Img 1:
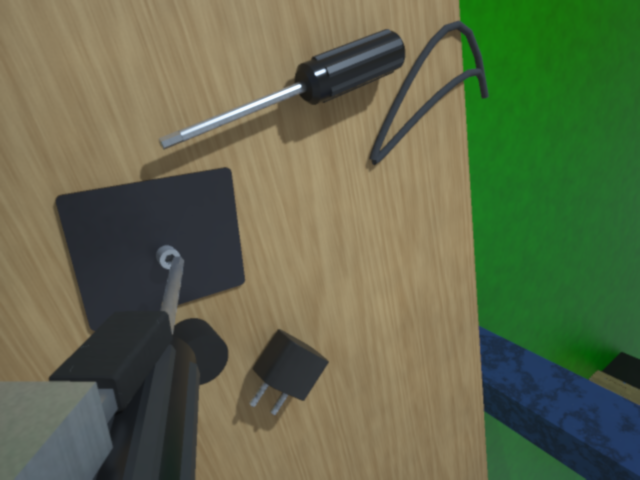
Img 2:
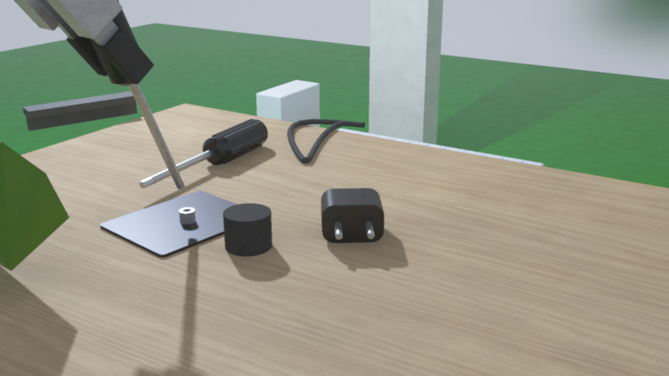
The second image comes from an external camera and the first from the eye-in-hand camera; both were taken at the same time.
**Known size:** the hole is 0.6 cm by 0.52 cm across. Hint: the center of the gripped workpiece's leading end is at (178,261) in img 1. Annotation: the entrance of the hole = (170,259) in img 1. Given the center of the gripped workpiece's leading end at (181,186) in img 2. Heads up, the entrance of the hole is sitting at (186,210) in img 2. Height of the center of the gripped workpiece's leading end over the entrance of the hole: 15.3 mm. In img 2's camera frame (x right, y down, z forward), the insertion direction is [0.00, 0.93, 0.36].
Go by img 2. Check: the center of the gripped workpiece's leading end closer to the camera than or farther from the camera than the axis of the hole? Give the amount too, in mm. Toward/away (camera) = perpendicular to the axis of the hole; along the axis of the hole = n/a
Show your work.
Img 2: tip at (181,186), hole at (186,210)
Img 1: tip at (178,261), hole at (170,259)
Let g be the gap along the axis, d the offset away from img 2's camera, and s the offset to the right in img 2
s ≈ -2.6 mm
In img 2 it looks 15.4 mm out along the axis: 0.93 g + 0.37 d = 15.4
In img 1 it looks 1.9 mm across the axis (right is positive): 0.91 d + 0.4 s = 1.9
Solving: g = 15.3 mm, d = 3.2 mm
Final answer: Farther, 3.2 mm
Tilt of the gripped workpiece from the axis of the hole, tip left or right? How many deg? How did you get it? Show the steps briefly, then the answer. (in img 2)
Tip at (181,186)
50 mm back along its center line: (151,123)
If it were straight, that would be at (175,112)
The difference has a component of 24.3 px left
At about 1.65 px/mm, that's 24.3 / 1.65 = 14.7 mm
Its back end leans asin(14.7 / 50) = 17° that way, so its tip points right
Final answer: Right, 17°
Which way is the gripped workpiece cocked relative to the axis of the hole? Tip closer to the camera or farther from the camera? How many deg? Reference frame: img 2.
Farther, 13°
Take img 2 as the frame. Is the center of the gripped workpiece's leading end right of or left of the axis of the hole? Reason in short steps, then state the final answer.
Tip at (181,186), hole at (186,210)
Gap along the axis ≈ 15.3 mm
Pushed straight in, it lands at (182,208)
Its miss has a component of 4.0 px left
Scale that way ≈ 1.56 px/mm
Offset = 4.0 / 1.56 = 2.6 mm
Final answer: Left
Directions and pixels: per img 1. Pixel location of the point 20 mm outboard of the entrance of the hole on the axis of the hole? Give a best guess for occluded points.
(182,272)
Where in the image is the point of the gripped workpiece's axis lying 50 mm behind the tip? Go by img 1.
(168,311)
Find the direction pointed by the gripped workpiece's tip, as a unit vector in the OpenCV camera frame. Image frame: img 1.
[-0.22, -0.33, 0.92]
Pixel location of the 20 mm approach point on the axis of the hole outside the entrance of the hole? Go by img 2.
(184,181)
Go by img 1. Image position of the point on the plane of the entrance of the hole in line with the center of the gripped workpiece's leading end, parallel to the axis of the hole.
(168,251)
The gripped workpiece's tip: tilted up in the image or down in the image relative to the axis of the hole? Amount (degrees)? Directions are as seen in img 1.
Up, 1°
